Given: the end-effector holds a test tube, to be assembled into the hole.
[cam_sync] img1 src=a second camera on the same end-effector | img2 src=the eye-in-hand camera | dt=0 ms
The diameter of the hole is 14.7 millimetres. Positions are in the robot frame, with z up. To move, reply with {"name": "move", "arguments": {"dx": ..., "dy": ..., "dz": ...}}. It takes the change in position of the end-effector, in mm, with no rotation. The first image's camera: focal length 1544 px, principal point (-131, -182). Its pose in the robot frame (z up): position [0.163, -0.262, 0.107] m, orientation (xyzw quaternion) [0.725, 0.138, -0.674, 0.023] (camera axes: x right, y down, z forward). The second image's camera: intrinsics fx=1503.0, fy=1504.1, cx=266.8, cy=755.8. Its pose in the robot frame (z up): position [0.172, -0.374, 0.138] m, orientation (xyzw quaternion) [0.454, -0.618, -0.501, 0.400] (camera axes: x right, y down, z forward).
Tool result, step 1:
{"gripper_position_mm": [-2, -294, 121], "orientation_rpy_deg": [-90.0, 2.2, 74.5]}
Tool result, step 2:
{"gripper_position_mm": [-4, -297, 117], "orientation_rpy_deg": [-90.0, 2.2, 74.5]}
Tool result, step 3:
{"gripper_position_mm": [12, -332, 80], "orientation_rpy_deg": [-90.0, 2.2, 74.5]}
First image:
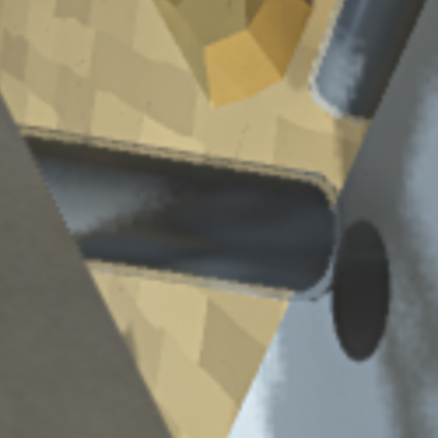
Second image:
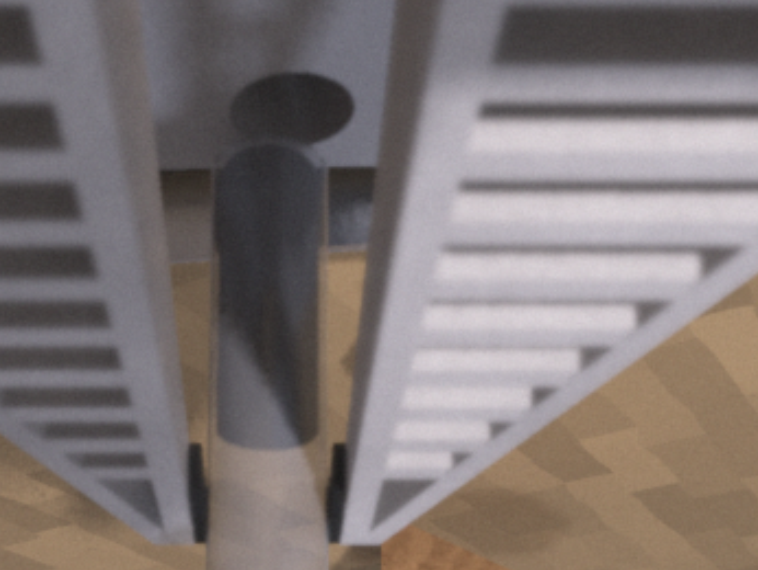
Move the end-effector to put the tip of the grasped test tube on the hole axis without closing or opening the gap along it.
{"name": "move", "arguments": {"dx": 3, "dy": -4, "dz": 0}}
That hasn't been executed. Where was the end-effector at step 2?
[-4, -297, 117]
